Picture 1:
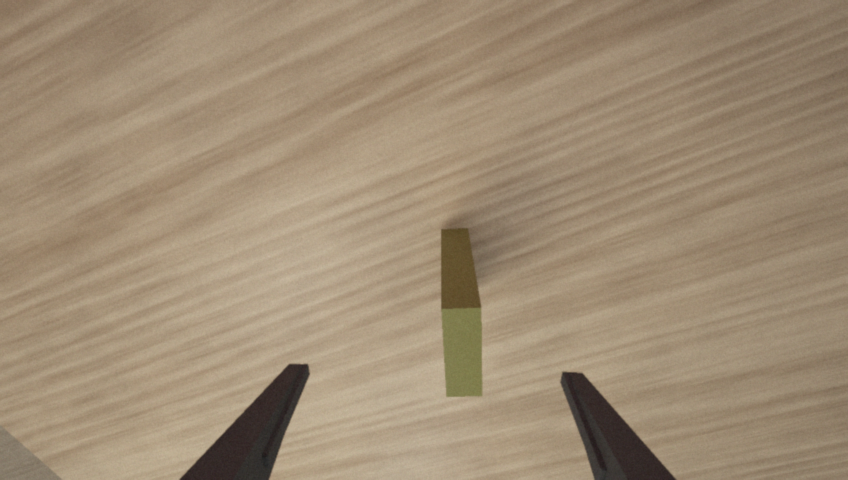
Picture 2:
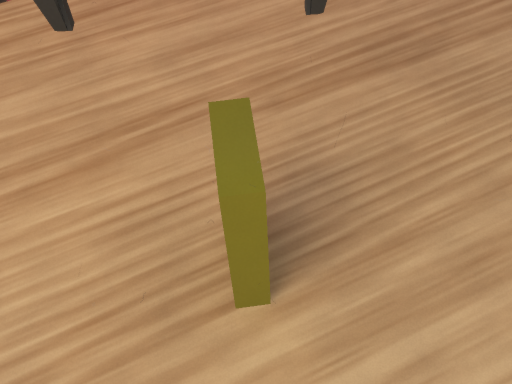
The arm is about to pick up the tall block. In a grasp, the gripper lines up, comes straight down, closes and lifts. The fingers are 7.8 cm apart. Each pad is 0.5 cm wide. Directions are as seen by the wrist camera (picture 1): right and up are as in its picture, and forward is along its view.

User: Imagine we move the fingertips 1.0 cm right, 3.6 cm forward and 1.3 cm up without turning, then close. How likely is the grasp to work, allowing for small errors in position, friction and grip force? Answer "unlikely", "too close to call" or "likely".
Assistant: too close to call

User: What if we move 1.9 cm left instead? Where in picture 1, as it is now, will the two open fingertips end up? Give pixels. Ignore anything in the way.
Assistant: (247, 368) and (497, 376)

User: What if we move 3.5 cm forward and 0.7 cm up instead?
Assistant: (335, 323) and (529, 328)

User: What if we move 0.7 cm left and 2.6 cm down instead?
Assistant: (287, 452) and (538, 461)

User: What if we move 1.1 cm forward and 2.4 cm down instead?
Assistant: (317, 428) and (548, 437)
